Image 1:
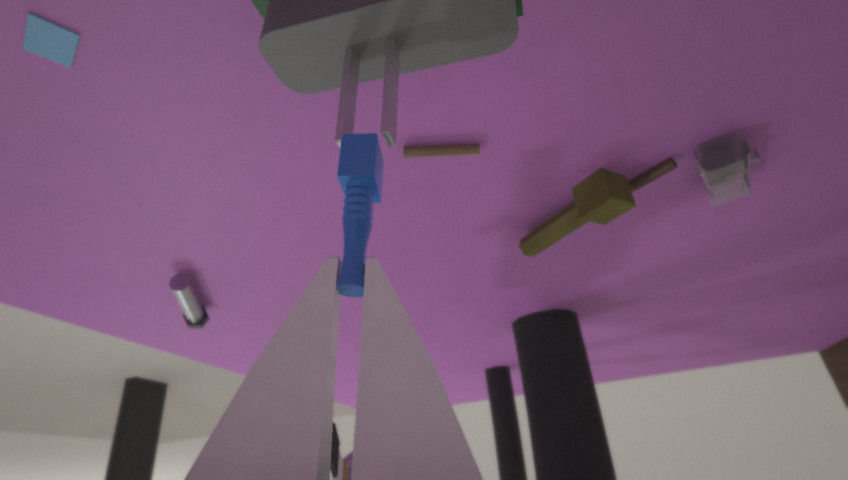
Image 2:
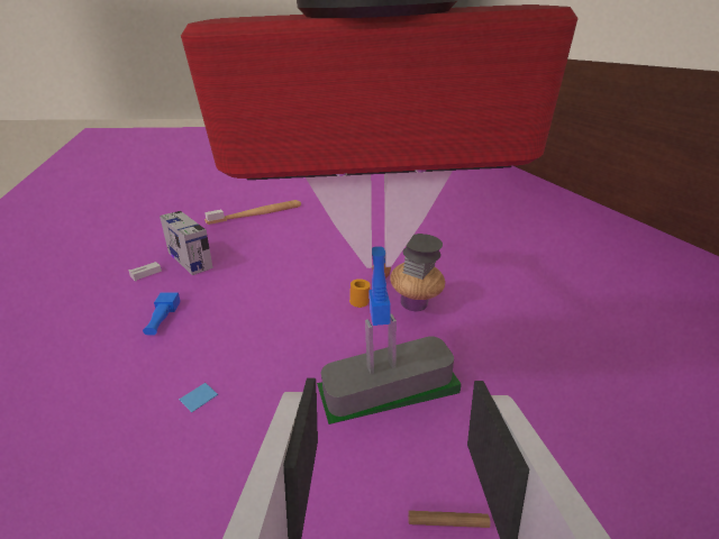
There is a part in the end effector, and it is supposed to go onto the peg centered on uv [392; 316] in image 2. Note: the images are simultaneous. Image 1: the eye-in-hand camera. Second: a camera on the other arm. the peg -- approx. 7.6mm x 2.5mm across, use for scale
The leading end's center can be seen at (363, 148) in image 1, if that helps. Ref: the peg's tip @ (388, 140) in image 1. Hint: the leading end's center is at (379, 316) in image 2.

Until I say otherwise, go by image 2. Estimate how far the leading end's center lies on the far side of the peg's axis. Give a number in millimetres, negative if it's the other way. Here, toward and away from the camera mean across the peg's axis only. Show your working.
Image 2: leading end at (379, 316), peg at (392, 316)
Image 1: leading end at (363, 148), peg at (388, 140)
Let g be the gap along the axis, d the offset away from image 2's camera, and s the offset to the right in image 2
s ≈ -7.7 mm
In image 2 it looks 0.1 mm out along the axis: 0.76 g + 0.65 d + 0.01 s = 0.1
In image 1 it looks 3.2 mm out along the axis: 0.78 g - 0.63 d - 0.01 s = 3.2
Solving: g = 2.2 mm, d = -2.3 mm
=> -2.3
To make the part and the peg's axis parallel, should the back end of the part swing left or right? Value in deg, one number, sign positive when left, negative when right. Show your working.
Leading end at (379, 316)
30 mm back along its center line: (378, 277)
If it were straight, that would be at (379, 276)
The difference has a component of 0.3 px left
At about 1.72 px/mm, that's 0.3 / 1.72 = 0.2 mm
Its back end leans asin(0.2 / 30) = 0° that way
=> 0
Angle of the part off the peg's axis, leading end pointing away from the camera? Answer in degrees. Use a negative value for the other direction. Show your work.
If it were straight, the part would be seen about 50° from end-on
It's seen about 48° from end-on
Its back end leans 50 - 48 = 2° toward the camera, so its leading end points away from the camera
=> +2
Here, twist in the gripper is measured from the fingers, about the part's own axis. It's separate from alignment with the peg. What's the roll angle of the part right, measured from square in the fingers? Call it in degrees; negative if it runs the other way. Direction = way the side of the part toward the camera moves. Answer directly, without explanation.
+3
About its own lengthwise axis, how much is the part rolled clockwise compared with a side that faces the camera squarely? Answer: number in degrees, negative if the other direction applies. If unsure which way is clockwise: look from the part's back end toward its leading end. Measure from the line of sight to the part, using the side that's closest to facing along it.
-7
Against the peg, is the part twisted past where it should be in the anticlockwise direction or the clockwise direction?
clockwise
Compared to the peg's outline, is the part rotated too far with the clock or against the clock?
with
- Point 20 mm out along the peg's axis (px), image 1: (385, 193)
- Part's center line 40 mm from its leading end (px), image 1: (353, 264)
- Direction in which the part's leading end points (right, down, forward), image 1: [0.01, -0.90, 0.43]
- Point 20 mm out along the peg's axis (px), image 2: (392, 291)
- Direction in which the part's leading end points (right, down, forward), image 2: [0.05, 0.82, 0.57]
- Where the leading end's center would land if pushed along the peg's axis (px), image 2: (380, 319)
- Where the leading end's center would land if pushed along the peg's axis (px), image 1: (364, 143)
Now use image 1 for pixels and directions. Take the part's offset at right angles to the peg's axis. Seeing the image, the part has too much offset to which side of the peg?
The left
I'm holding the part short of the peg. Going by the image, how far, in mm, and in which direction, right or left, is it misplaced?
7.6 mm, left
